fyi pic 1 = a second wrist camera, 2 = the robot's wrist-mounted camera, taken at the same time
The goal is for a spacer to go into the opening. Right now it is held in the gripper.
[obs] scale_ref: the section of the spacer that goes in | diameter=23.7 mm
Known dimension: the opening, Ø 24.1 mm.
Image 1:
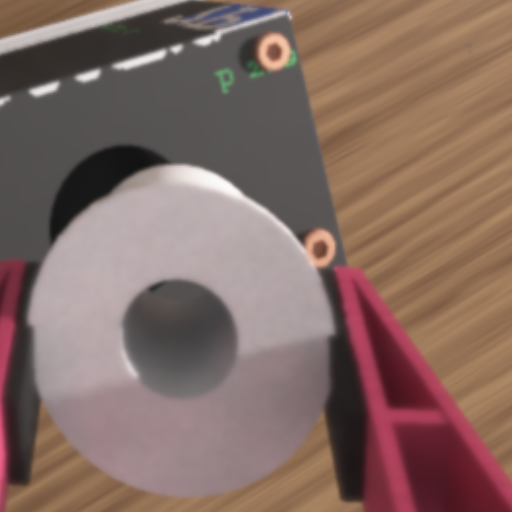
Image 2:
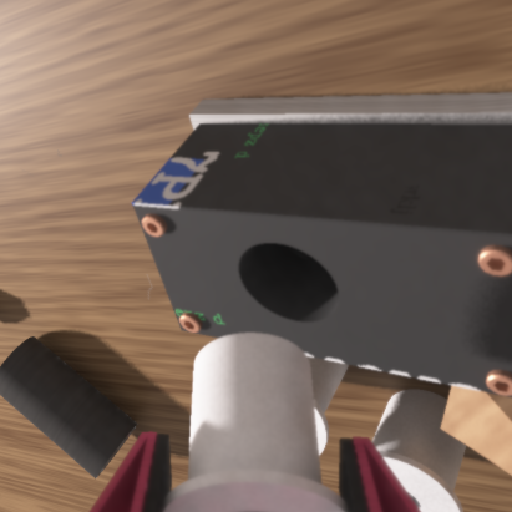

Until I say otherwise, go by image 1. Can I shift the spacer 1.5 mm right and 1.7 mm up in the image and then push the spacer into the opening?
No. That move goes the wrong way. Swing the spacer's rear end 24° right, pivoting on its leading end. Shift the spacer 1.5 mm right and 1.7 mm down in the image. Then push it straight in.
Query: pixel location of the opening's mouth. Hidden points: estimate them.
(122, 222)
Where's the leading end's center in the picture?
(177, 254)
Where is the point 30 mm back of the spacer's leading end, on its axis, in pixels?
(178, 332)
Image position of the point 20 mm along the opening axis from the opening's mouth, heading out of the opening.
(175, 258)
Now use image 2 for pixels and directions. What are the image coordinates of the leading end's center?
(251, 369)
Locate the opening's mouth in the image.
(286, 283)
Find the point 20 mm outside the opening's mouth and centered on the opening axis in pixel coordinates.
(252, 348)
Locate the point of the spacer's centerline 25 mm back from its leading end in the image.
(254, 487)
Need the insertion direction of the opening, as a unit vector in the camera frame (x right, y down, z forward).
[0.48, -0.59, 0.65]
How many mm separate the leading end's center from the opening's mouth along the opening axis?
23.7 mm
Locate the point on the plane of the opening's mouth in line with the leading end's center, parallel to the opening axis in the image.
(292, 290)
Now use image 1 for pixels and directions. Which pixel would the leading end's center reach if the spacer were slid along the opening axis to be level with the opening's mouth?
(113, 212)
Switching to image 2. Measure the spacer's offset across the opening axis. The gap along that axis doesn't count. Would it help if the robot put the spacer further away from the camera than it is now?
No
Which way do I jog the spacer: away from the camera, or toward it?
toward
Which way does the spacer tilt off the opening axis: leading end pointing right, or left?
Left
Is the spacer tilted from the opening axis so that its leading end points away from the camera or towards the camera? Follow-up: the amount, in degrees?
Away, 7°
